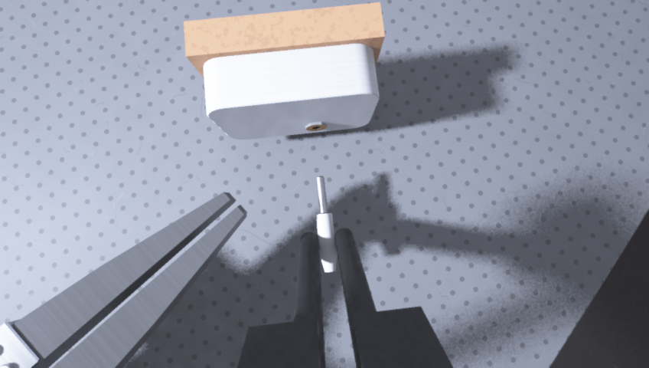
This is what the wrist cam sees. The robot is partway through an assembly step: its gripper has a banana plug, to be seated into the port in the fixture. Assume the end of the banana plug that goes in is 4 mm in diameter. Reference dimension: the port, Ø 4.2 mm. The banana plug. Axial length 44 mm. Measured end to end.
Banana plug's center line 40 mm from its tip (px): [329, 261]
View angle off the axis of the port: 73 degrees
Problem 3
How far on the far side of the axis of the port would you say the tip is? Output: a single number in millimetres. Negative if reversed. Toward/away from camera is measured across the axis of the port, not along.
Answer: +2
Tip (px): [319, 176]
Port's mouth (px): [316, 127]
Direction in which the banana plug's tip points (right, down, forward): [-0.11, -0.99, 0.12]
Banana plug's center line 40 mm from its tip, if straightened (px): [329, 261]
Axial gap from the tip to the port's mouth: 23 mm
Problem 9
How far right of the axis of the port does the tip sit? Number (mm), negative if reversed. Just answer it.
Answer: -1
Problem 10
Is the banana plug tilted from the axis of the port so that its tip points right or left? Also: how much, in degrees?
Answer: 0 degrees
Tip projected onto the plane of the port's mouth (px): [314, 129]
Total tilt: 0 degrees
